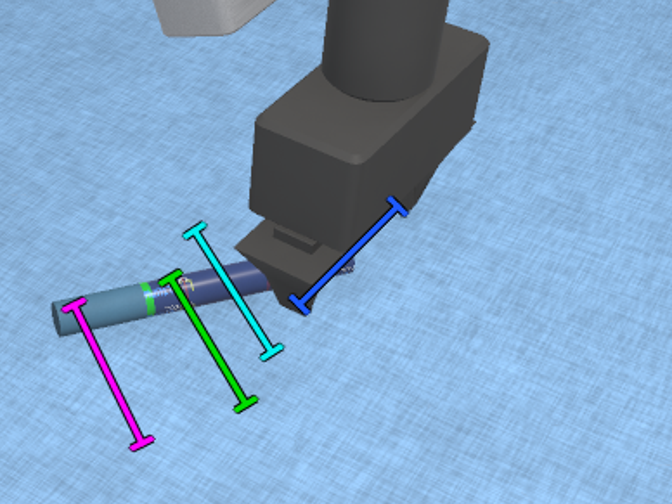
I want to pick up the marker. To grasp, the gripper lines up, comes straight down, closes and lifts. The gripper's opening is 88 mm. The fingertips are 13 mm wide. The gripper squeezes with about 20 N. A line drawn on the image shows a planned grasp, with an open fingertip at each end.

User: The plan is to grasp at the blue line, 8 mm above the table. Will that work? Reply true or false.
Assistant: false
